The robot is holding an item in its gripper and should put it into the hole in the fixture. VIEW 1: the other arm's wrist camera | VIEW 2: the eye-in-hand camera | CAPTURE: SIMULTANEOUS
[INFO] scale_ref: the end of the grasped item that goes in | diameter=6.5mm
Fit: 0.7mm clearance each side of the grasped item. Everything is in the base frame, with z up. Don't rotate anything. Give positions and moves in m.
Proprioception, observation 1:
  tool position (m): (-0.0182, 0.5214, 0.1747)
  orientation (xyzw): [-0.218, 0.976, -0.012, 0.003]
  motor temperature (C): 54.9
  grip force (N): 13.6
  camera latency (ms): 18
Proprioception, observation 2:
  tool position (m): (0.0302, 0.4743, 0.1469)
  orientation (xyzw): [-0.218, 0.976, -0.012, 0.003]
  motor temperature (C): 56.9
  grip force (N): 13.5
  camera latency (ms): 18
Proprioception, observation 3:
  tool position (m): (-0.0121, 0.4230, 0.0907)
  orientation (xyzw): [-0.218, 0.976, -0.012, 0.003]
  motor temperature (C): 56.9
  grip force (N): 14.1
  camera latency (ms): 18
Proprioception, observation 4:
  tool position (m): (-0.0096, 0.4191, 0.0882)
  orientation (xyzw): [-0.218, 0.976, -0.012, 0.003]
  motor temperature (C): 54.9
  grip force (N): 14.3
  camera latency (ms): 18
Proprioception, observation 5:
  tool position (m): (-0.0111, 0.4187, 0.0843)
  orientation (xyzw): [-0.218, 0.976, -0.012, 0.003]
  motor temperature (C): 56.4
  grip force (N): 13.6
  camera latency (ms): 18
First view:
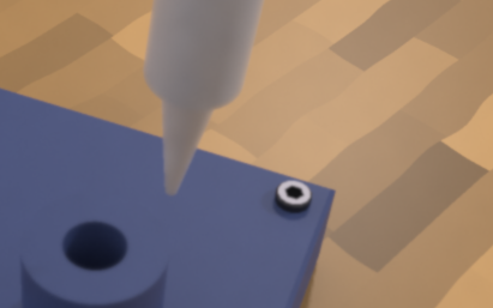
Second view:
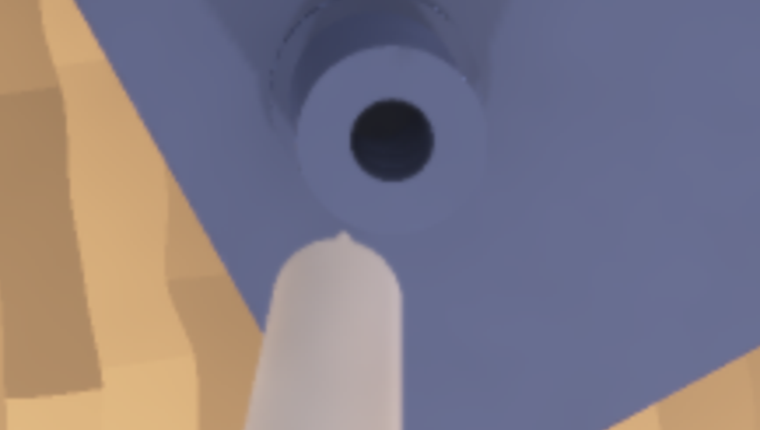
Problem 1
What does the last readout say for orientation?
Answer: [-0.218, 0.976, -0.012, 0.003]
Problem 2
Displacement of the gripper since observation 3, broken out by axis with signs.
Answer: (0.0010, -0.0043, -0.0064)
